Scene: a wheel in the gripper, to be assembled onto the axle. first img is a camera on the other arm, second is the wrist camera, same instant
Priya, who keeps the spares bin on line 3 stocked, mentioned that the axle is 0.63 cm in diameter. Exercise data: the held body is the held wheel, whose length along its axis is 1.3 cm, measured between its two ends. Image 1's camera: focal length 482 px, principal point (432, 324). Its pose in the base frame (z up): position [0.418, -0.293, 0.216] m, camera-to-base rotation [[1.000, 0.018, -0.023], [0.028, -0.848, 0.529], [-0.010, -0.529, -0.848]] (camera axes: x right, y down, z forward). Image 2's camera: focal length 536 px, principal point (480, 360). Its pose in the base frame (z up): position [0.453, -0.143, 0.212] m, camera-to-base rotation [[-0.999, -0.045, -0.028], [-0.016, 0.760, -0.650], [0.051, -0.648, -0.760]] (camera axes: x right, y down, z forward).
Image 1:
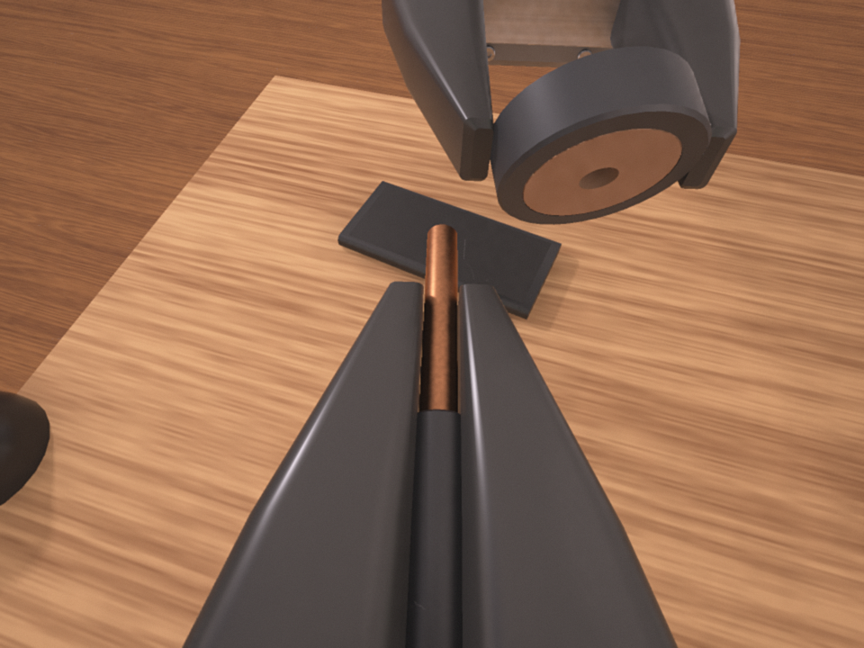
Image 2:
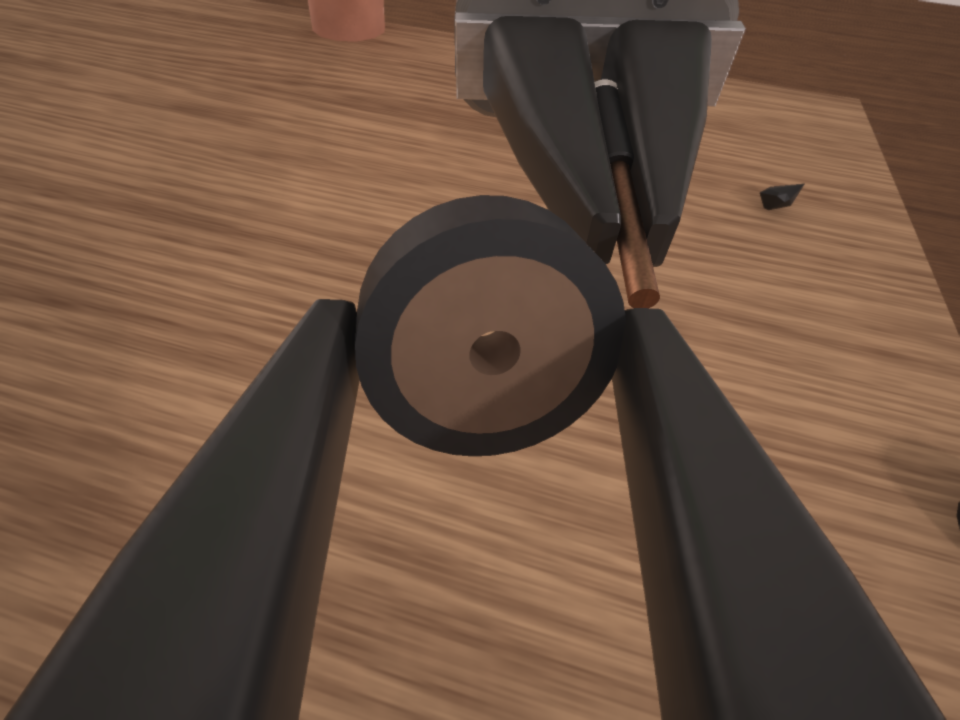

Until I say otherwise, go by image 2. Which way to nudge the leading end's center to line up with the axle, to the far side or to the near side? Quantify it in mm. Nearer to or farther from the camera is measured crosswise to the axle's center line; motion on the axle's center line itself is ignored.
14.0 mm to the far side
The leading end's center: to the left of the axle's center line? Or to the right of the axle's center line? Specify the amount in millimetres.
30.6 mm left
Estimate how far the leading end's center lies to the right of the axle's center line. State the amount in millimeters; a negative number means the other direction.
-30.6
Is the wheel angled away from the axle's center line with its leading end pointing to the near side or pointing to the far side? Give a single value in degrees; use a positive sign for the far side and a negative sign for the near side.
20
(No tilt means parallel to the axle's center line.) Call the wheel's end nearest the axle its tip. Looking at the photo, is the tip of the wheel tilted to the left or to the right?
To the left.
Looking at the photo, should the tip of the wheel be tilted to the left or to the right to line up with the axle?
To the right.
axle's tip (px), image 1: (442, 235)
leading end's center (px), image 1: (598, 178)
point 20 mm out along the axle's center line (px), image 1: (443, 177)
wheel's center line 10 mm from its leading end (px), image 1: (588, 138)
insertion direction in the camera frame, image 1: [-0.03, 0.80, -0.60]
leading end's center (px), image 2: (481, 316)
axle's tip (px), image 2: (644, 299)
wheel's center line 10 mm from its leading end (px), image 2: (491, 344)
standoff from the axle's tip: 11.7 mm
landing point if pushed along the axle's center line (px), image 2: (482, 269)
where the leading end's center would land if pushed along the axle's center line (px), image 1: (609, 215)
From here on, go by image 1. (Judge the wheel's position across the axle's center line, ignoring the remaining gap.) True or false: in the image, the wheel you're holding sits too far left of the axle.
False
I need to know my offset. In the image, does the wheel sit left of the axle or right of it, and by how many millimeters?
Right of it, 33.6 mm
